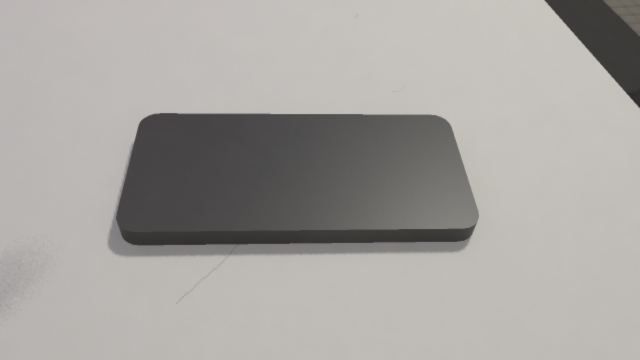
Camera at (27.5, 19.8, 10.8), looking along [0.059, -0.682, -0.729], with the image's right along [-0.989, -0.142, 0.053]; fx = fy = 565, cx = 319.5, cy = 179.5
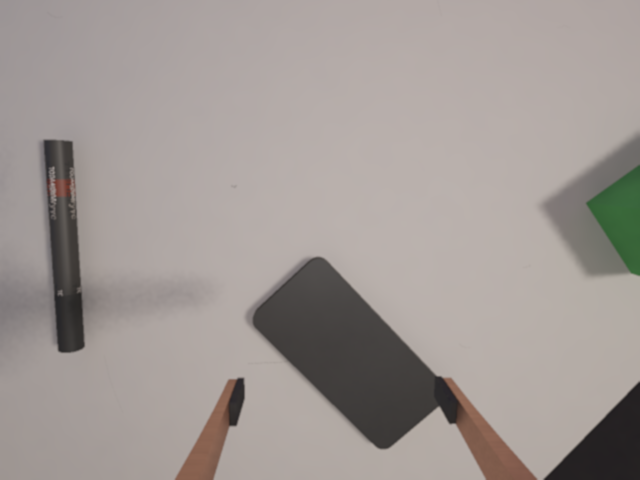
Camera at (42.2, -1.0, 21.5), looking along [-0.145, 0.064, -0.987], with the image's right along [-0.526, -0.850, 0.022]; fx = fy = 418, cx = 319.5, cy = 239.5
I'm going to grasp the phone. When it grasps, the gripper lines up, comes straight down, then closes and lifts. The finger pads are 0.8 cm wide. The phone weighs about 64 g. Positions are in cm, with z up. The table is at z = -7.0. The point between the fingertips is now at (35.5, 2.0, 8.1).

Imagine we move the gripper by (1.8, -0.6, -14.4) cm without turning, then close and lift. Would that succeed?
No

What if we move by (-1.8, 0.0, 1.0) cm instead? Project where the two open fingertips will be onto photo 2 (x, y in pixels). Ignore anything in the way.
(270, 447) and (470, 445)

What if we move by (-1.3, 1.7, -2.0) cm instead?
(235, 408) and (398, 407)
